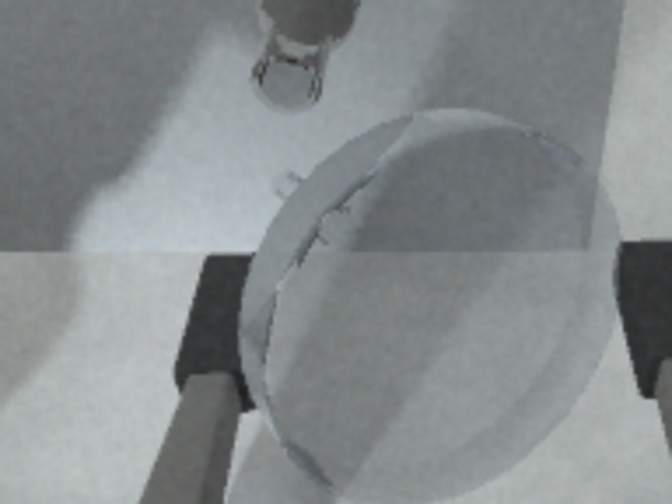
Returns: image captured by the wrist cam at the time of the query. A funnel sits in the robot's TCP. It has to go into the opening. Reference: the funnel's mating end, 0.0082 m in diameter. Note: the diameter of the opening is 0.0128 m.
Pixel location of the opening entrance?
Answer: (286, 83)
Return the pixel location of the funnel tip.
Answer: (284, 184)
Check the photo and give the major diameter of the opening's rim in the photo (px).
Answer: 57 px
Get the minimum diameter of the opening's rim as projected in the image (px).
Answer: 49 px
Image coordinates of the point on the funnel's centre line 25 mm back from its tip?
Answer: (330, 221)
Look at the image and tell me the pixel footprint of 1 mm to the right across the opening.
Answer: 4.4
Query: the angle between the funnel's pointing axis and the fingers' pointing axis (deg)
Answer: 34°
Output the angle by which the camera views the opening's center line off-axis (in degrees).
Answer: 28°
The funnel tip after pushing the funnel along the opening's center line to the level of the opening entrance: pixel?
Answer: (297, 131)
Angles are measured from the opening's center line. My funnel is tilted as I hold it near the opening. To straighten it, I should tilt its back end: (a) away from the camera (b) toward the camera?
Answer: a
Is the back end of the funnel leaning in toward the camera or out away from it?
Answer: toward
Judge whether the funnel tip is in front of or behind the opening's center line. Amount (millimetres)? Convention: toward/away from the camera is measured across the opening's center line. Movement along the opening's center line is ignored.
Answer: behind, 11.8 mm
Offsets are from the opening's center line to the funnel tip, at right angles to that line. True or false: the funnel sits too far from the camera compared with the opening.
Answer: True
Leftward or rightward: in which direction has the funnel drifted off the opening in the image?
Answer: Rightward
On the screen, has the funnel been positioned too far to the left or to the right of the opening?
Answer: It has been positioned too far to the right.
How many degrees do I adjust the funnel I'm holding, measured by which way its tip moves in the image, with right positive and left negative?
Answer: 23°
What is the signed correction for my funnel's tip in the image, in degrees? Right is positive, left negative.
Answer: 23°
